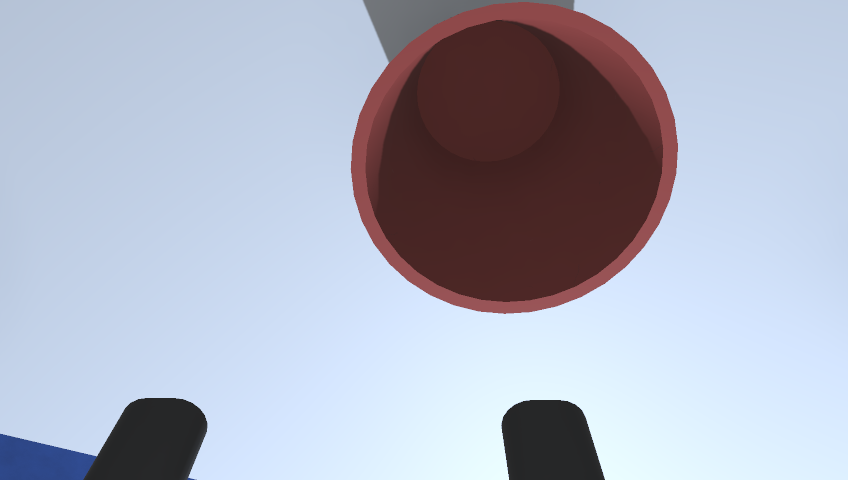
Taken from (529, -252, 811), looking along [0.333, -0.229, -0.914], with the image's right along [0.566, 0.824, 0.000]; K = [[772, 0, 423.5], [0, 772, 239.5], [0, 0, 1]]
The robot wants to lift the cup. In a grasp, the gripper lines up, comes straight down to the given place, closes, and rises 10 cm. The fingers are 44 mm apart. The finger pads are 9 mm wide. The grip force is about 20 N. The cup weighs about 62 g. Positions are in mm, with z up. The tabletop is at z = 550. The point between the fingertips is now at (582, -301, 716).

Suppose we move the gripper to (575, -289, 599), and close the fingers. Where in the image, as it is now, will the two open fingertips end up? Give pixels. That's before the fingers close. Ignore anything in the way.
(329, 128) and (485, 129)

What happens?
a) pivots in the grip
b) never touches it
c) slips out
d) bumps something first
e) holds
e
